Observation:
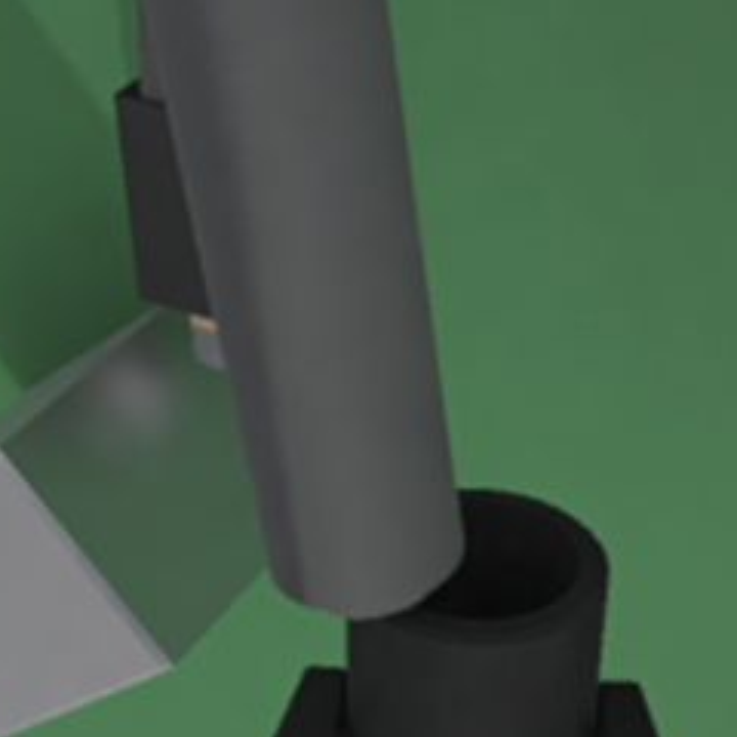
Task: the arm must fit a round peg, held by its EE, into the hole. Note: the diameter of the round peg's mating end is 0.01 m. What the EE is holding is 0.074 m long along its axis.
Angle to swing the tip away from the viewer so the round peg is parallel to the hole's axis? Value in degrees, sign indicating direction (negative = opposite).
0
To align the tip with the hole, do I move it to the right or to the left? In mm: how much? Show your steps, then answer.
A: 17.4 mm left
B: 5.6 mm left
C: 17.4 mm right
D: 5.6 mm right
Tip at (370, 575), hole at (478, 557)
Gap along the axis ≈ 0.7 mm
Pushed straight in, it lands at (370, 586)
Its miss has a component of 107.3 px to the left
Scale that way ≈ 19.27 px/mm
Offset = 107.3 / 19.27 = 5.6 mm
Final answer: D
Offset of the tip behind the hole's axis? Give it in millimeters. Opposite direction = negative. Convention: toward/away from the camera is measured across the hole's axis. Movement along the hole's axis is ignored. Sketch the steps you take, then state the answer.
Tip at (370, 575), hole at (478, 557)
Gap along the axis ≈ 0.7 mm
Pushed straight in, it lands at (370, 586)
Its miss has a component of 31.7 px toward the viewer
Scale that way ≈ 11.39 px/mm
Offset = 31.7 / 11.39 = 2.8 mm
Final answer: -2.8
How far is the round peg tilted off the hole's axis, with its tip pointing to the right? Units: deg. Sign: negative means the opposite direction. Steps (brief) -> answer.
Tip at (370, 575)
20 mm back along its center line: (305, 214)
If it were straight, that would be at (371, 212)
The difference has a component of 66.6 px to the left
At about 22.5 px/mm, that's 66.6 / 22.5 = 3.0 mm
Its tail end leans asin(3.0 / 20) = 9° that way, so its tip points to the right
Final answer: 9
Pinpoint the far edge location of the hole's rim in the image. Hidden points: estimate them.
(477, 499)
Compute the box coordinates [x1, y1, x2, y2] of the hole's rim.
[375, 499, 580, 620]
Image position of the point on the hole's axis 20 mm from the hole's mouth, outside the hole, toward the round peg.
(495, 203)
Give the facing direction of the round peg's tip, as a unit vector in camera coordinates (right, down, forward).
[0.12, 0.78, 0.62]
